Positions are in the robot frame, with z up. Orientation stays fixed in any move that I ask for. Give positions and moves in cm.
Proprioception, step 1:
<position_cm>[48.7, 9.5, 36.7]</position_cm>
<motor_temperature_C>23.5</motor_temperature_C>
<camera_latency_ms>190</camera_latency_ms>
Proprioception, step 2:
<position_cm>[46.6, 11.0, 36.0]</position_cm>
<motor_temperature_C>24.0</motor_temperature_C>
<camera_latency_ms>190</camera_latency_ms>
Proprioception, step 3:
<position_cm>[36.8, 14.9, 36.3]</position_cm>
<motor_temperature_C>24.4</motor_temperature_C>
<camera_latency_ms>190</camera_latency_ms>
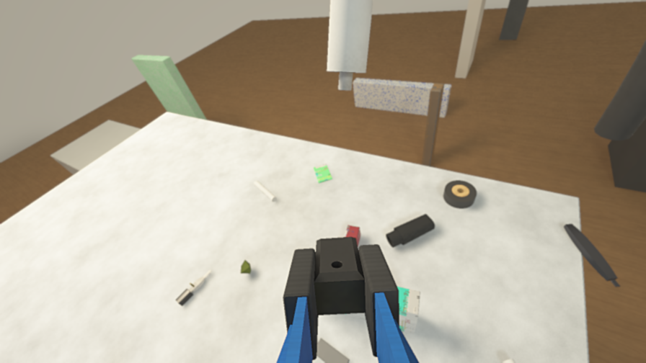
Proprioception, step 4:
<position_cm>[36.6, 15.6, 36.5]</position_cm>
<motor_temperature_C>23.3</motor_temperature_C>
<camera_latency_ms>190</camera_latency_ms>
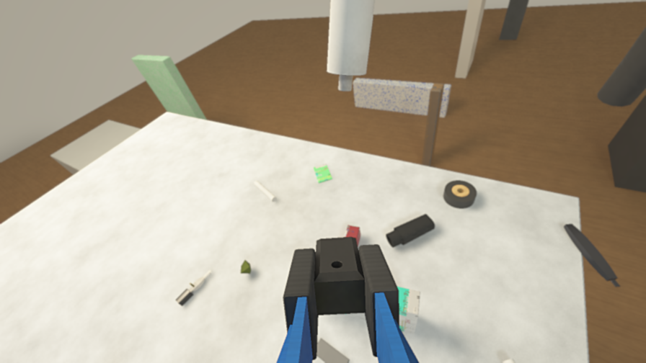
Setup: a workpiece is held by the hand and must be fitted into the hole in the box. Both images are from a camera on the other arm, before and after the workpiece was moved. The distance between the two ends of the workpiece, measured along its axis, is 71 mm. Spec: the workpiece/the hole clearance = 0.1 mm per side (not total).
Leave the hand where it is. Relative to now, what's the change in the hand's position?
[0.0, 0.0, 0.0]

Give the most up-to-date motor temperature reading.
23.3 C

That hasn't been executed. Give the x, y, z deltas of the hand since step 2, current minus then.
[-10.0, 4.6, 0.5]
